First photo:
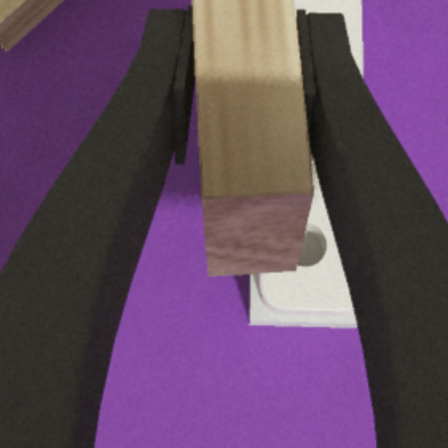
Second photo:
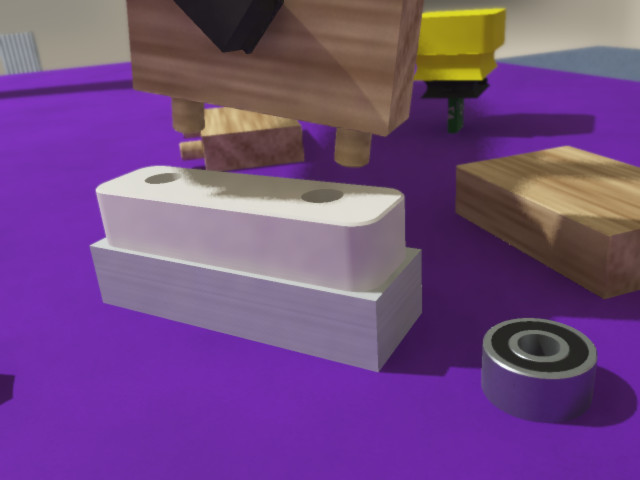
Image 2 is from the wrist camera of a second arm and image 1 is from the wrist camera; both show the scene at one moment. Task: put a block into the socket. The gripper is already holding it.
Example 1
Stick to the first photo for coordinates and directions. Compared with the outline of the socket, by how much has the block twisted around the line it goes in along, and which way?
Anticlockwise, 5°.

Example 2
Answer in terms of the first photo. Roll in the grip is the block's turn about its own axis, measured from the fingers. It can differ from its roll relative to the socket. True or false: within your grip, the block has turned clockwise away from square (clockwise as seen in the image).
False

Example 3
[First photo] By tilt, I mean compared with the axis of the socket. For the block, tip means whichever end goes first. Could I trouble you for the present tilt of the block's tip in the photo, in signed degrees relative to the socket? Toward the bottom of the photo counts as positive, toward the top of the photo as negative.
+9°

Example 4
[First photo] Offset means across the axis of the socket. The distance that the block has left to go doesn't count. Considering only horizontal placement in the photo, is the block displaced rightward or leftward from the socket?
It's displaced leftward.
